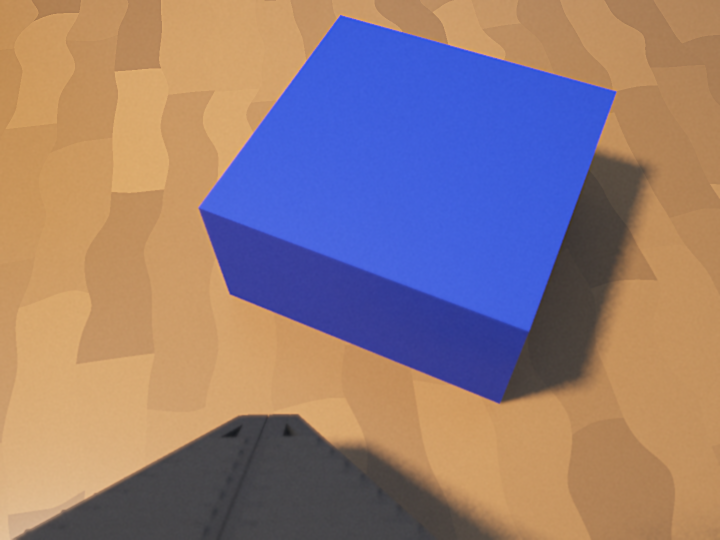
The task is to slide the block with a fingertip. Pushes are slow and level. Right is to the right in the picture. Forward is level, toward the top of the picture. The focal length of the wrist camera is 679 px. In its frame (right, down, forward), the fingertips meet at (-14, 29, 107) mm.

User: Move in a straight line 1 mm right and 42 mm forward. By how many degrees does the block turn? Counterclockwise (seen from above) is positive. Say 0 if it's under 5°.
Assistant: -18

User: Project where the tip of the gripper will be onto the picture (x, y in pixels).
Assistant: (292, 237)

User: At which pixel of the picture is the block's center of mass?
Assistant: (414, 197)

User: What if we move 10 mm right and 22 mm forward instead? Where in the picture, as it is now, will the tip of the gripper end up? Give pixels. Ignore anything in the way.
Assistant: (336, 330)
